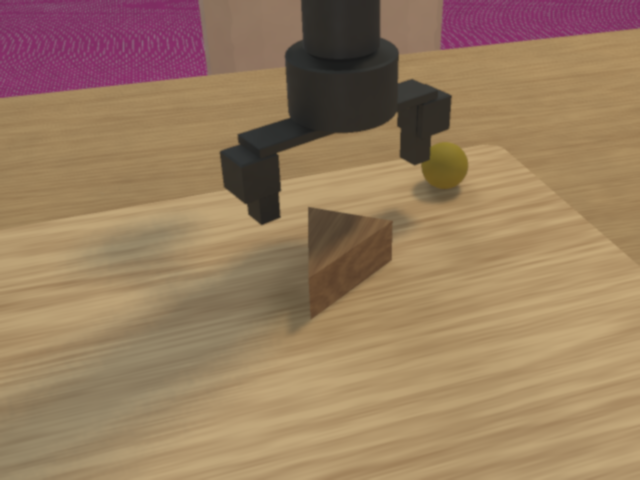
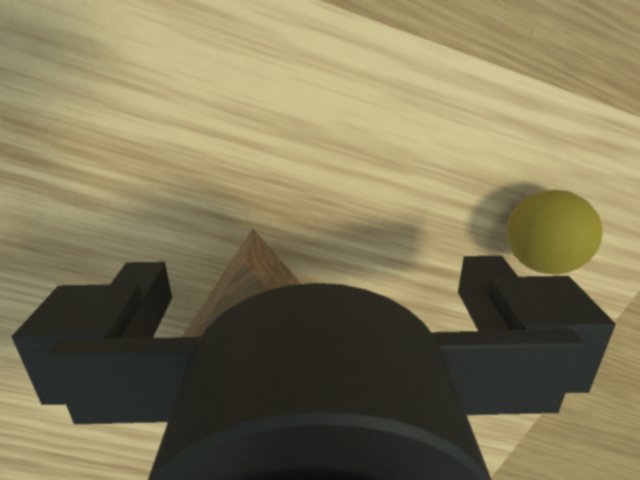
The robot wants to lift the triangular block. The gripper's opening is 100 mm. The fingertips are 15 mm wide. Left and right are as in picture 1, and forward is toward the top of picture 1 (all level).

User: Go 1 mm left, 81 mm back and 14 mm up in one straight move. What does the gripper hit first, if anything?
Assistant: Nothing
